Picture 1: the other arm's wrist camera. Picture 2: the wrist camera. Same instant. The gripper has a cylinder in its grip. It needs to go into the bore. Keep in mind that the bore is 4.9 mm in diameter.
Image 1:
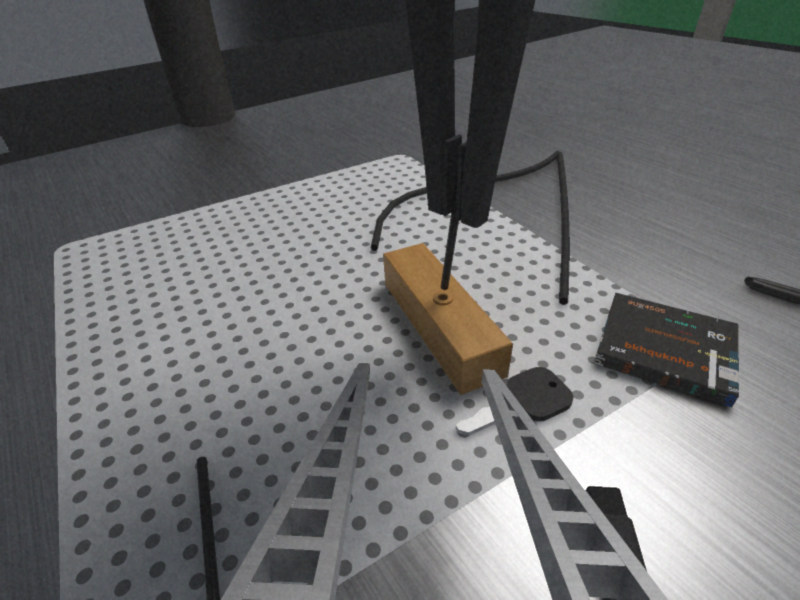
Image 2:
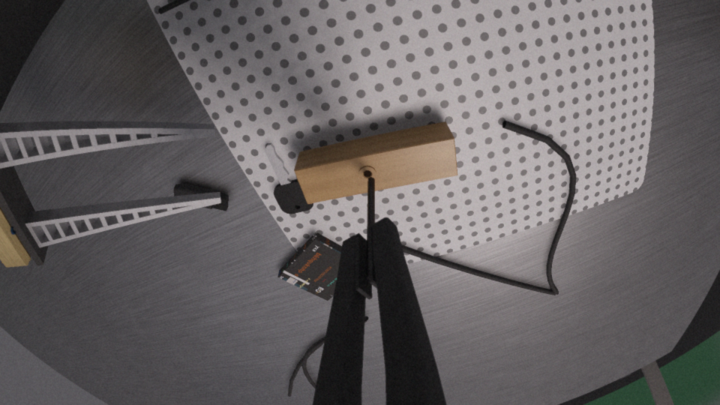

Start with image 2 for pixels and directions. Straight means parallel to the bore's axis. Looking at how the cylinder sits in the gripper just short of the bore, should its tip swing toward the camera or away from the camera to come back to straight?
Its tip should swing 5° away from the camera.
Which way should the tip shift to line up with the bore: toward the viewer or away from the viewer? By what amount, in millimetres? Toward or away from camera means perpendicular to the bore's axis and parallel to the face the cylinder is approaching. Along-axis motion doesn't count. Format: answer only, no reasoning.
1.2 mm toward
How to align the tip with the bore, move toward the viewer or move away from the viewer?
toward
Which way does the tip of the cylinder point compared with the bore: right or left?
Right
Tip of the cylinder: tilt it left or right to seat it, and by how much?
Left by 2°
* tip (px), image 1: (444,288)
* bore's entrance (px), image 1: (443,296)
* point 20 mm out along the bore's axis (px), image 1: (443,265)
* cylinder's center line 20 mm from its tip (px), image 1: (449,256)
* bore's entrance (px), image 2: (367,174)
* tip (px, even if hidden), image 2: (371,179)
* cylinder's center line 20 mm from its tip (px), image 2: (371,202)
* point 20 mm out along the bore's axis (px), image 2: (367,194)
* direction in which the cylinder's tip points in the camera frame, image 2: [0.02, -0.67, 0.74]
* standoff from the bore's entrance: 3.7 mm
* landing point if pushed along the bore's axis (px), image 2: (371,175)
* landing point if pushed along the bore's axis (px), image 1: (444,293)
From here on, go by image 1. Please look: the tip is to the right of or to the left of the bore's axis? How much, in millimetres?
0.5 mm right
